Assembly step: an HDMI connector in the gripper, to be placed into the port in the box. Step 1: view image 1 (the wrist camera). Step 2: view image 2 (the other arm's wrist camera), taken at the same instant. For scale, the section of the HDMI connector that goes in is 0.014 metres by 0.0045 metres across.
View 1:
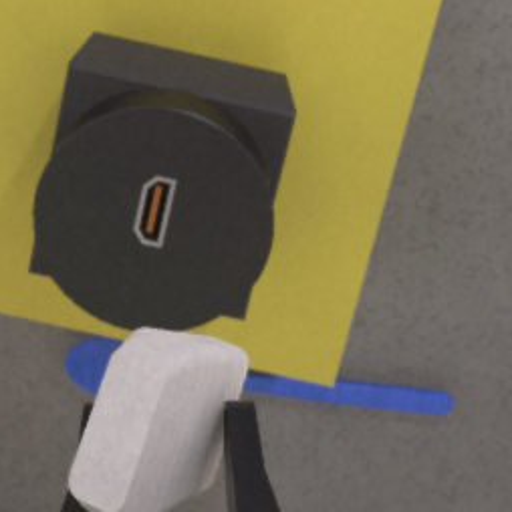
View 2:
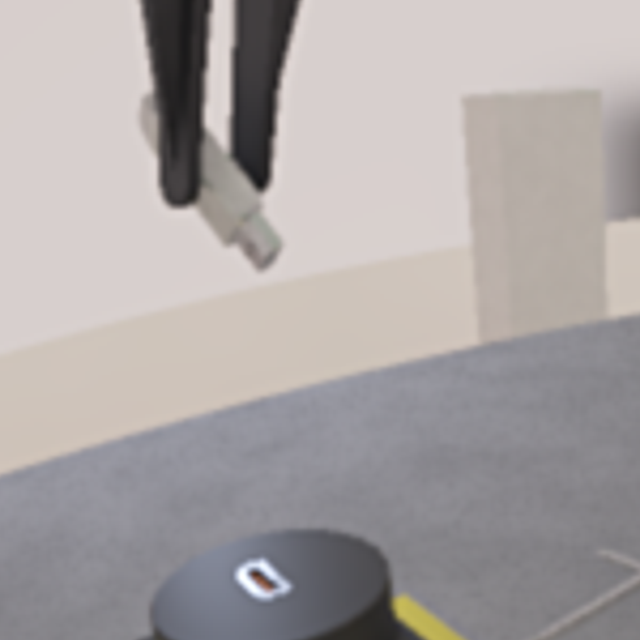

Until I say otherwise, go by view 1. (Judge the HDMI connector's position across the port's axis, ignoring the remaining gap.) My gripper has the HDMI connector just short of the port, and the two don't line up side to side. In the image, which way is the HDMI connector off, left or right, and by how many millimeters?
Right, 15.4 mm
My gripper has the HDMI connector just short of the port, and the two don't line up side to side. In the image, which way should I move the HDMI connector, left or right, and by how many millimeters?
Left, 15.4 mm
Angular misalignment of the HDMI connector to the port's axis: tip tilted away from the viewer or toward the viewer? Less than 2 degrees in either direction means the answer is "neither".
Away
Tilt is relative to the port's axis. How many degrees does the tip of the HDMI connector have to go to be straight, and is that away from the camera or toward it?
31°, toward the camera
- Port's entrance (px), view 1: (153, 210)
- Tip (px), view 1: (220, 408)
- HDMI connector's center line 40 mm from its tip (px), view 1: (130, 425)
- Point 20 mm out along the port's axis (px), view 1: (145, 250)
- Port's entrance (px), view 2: (261, 579)
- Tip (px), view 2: (270, 260)
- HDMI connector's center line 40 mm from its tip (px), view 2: (161, 117)
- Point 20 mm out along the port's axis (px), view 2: (244, 498)
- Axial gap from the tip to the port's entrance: 68.3 mm
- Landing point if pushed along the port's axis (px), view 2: (316, 553)
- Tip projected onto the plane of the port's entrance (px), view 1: (223, 214)
